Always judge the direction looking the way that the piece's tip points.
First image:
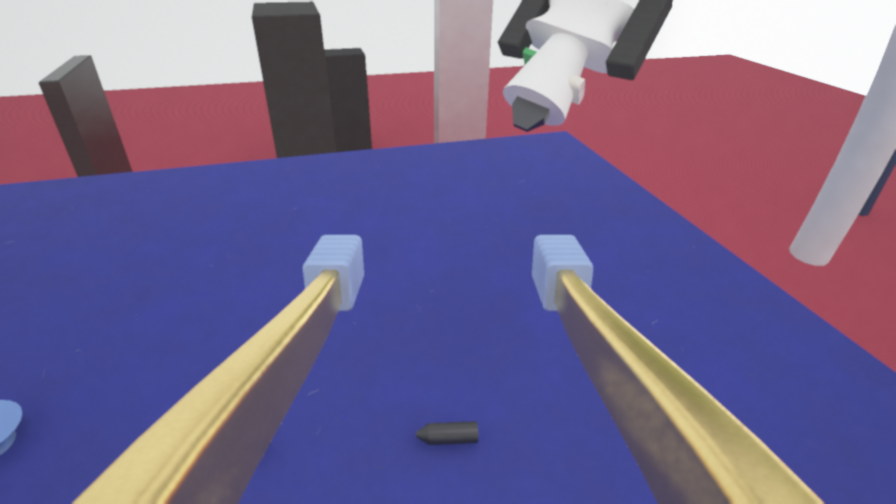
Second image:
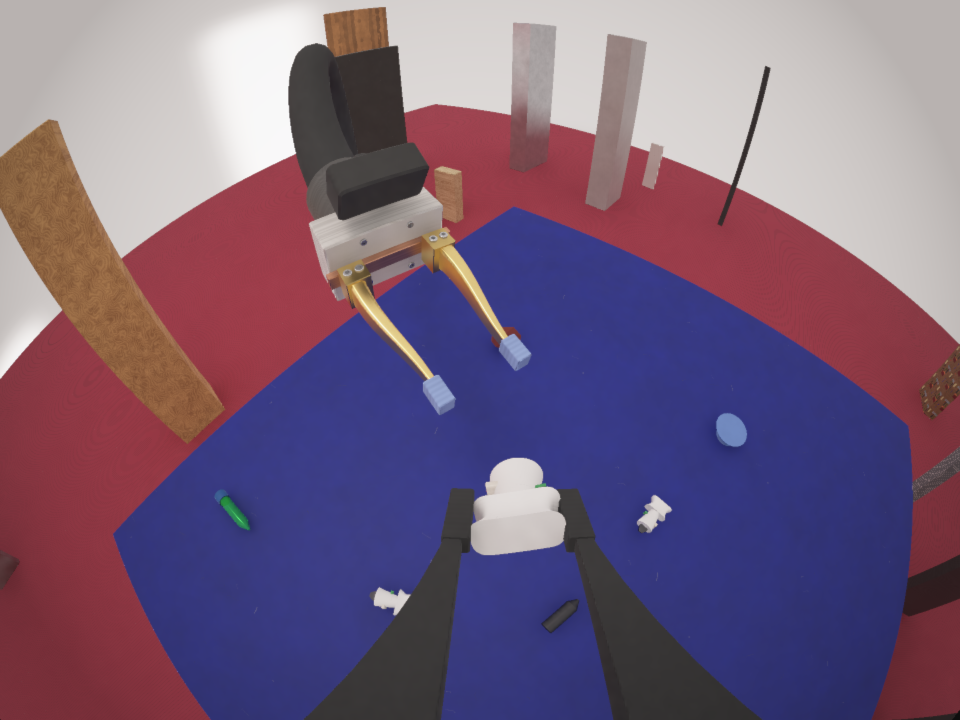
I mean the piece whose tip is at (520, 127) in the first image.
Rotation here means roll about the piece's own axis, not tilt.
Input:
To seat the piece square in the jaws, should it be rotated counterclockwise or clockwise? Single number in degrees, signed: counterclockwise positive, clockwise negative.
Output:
-12
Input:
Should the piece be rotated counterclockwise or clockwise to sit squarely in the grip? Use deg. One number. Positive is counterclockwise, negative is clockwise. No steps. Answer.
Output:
-12
